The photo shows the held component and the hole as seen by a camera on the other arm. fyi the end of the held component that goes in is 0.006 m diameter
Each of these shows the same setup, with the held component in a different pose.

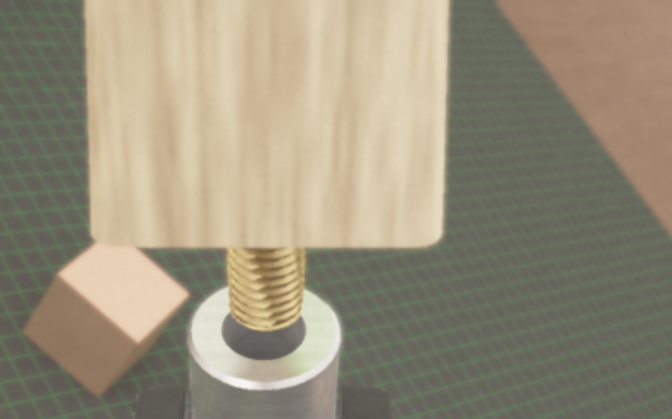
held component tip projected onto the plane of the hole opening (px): (265, 340)

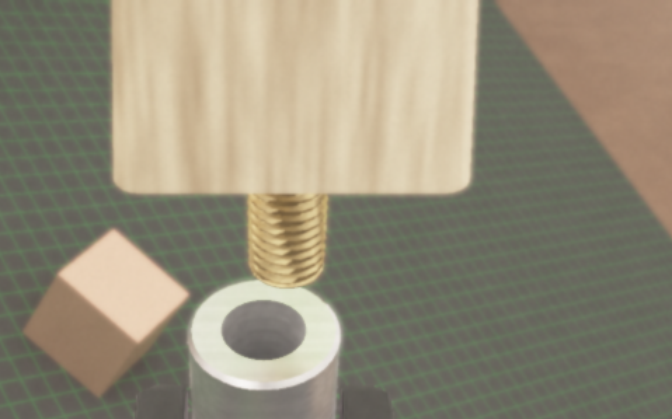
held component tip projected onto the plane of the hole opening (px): (285, 327)

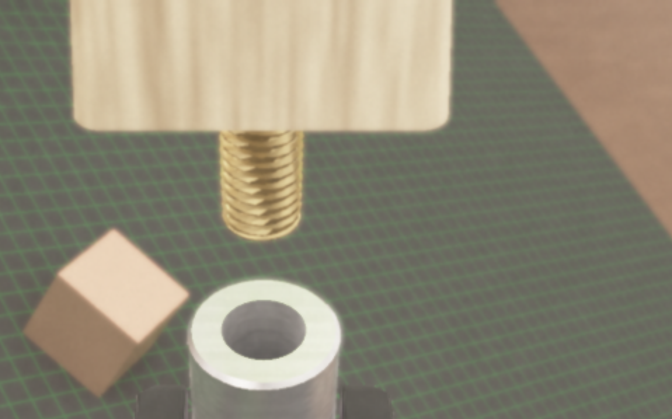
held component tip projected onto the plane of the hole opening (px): (261, 328)

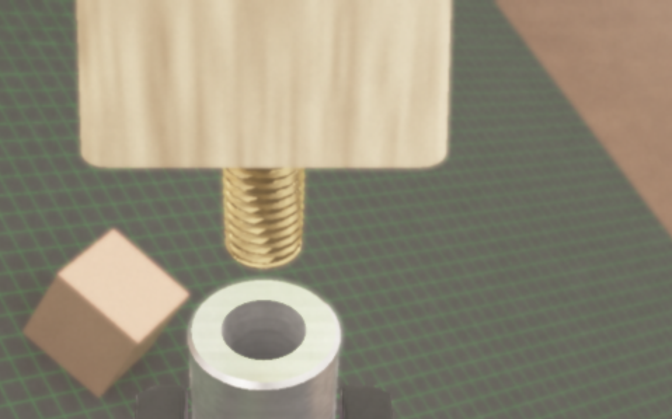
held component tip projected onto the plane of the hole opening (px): (263, 329)
